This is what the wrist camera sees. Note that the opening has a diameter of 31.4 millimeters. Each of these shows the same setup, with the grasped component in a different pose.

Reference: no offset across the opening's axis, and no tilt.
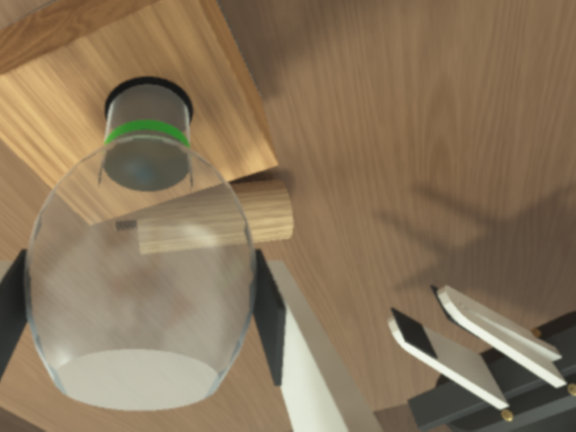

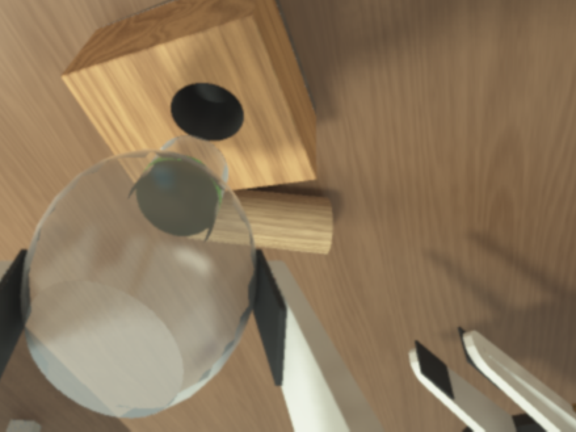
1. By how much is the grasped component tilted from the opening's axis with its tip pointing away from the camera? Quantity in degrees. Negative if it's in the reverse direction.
+19.7
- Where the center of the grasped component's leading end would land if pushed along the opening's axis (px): [206, 117]
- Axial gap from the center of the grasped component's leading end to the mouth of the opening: 30.3 mm

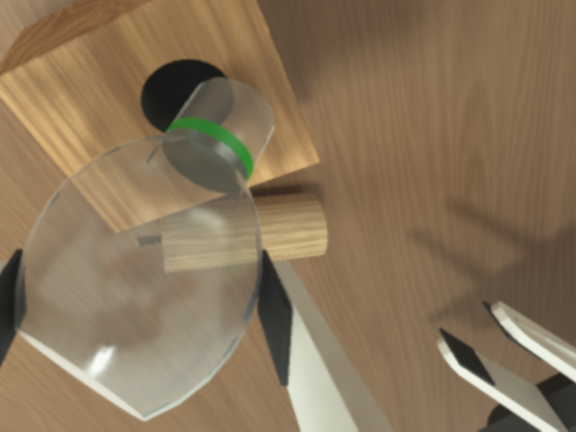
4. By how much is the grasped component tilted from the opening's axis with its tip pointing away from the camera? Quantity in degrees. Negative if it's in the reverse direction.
-10.1
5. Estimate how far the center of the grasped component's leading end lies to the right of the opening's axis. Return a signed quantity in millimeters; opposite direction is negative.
+14.7
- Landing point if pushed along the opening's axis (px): [231, 97]
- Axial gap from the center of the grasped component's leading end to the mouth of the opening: 7.3 mm

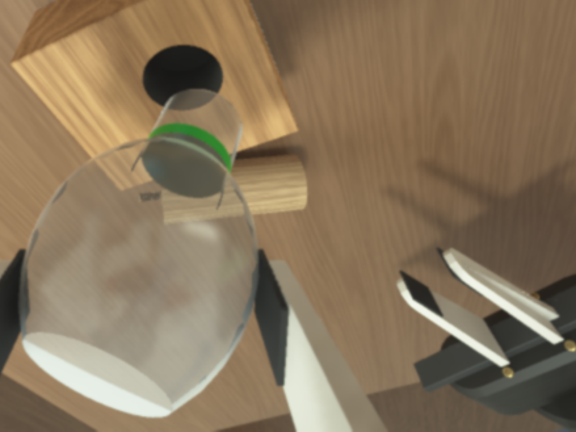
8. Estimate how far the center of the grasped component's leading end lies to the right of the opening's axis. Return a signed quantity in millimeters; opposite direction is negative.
+6.3
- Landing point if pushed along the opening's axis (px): [198, 78]
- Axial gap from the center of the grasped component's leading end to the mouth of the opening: 24.9 mm

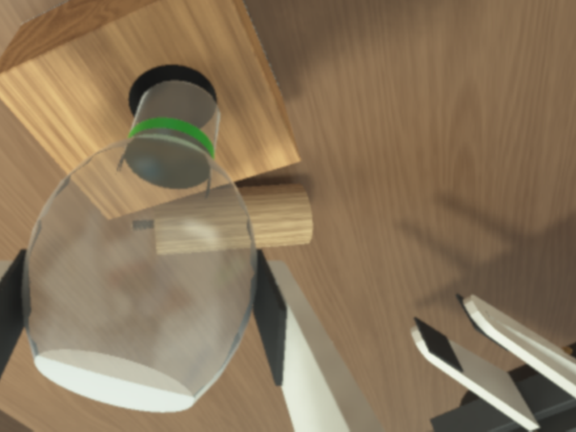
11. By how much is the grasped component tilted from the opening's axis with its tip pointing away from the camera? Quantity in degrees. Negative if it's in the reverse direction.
-5.0
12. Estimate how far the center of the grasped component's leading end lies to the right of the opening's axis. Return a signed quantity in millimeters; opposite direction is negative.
+2.7
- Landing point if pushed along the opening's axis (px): [180, 102]
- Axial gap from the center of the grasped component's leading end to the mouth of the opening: 5.3 mm

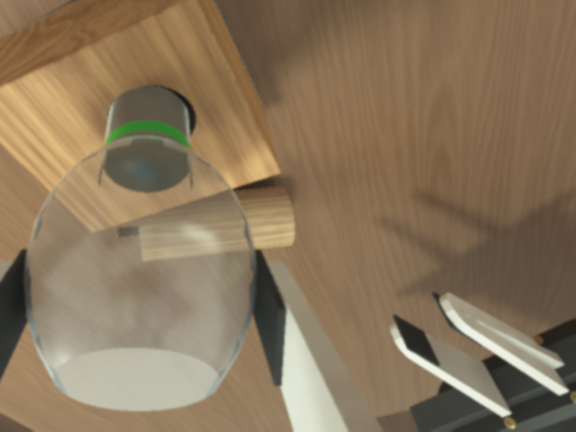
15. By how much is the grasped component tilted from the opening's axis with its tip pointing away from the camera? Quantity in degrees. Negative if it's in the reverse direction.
0.0
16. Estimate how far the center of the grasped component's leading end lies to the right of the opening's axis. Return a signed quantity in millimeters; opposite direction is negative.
-1.2
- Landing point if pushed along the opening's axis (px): [148, 116]
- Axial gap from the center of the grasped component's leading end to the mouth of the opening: 0.1 mm
